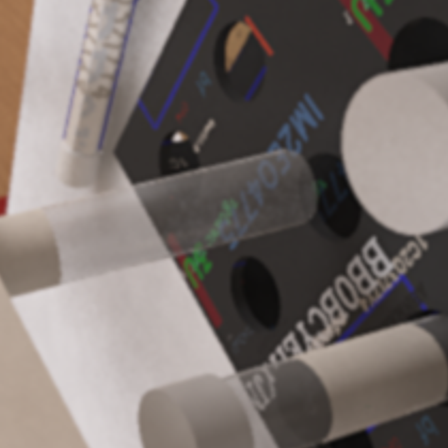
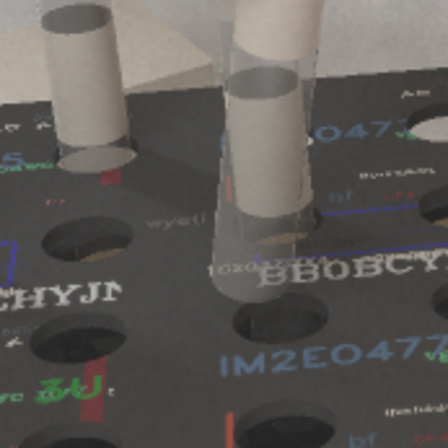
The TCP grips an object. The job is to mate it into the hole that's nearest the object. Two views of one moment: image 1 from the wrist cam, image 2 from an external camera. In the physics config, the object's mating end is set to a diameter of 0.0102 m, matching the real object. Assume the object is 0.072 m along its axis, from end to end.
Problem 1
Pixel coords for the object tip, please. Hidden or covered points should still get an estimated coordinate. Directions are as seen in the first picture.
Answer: [298, 185]
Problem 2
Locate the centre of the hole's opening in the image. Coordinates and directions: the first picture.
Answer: [329, 197]
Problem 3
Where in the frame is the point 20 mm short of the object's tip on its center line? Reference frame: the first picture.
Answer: [160, 219]
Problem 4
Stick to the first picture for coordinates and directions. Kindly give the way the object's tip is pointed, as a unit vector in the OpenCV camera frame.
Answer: [0.96, -0.22, 0.19]
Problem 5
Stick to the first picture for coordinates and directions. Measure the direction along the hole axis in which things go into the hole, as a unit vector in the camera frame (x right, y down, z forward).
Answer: [0.91, -0.17, 0.38]
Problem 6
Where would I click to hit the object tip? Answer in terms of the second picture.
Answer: [250, 282]
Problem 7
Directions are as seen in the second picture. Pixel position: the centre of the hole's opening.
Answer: [280, 318]
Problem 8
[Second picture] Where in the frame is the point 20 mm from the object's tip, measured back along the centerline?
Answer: [264, 149]
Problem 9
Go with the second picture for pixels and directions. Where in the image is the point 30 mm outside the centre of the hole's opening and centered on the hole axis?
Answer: [258, 111]
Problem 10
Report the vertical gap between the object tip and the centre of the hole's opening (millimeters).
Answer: 6
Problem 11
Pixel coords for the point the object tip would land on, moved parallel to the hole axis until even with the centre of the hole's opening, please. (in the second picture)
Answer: [255, 324]
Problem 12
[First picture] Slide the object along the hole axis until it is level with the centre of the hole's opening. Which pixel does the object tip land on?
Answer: [336, 176]
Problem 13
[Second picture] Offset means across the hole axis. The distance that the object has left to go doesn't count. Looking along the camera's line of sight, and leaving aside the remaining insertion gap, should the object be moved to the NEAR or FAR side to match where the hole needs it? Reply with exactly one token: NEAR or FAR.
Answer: FAR
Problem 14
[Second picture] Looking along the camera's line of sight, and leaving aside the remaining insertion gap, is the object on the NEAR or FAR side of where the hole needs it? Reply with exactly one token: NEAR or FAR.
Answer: NEAR
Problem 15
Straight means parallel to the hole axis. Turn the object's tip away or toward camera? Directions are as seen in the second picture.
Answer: toward
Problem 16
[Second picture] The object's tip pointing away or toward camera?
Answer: away
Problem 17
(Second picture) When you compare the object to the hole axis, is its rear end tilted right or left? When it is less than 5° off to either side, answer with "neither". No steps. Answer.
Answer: right
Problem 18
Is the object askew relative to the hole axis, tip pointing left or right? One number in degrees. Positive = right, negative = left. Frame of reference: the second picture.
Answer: -10
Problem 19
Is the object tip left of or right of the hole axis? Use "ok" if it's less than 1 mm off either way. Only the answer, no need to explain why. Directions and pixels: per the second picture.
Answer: left
